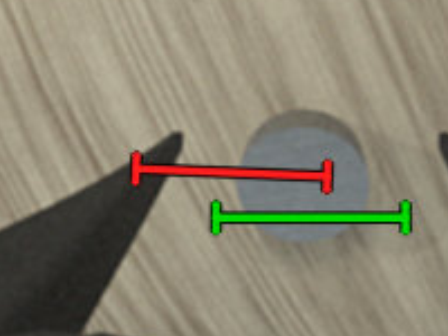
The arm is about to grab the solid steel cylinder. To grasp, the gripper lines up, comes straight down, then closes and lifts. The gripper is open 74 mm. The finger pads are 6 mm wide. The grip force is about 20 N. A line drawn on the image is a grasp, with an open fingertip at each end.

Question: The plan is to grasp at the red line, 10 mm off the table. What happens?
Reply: A finger hits the solid steel cylinder on the way in.
